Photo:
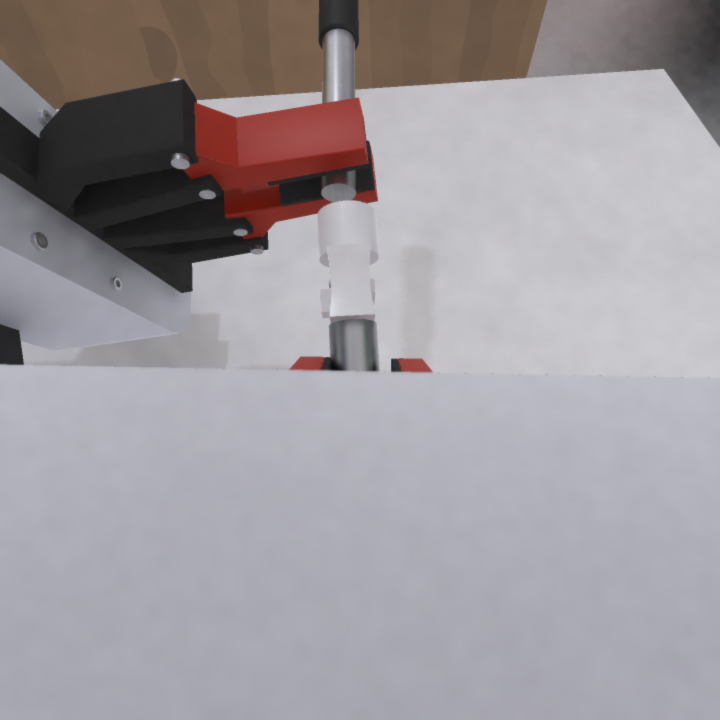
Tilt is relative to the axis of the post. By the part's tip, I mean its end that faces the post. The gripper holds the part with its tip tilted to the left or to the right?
The tip is tilted to the left.
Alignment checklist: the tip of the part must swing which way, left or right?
right
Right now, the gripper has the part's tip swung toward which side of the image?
Left
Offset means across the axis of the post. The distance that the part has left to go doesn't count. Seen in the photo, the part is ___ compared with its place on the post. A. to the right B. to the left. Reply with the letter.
A
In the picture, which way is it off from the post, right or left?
right
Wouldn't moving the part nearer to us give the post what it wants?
No
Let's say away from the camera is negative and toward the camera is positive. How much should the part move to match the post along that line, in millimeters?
-0.9 mm
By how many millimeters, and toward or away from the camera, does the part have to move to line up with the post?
0.9 mm away from the camera.
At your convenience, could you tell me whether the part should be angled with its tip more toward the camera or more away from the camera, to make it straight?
Away
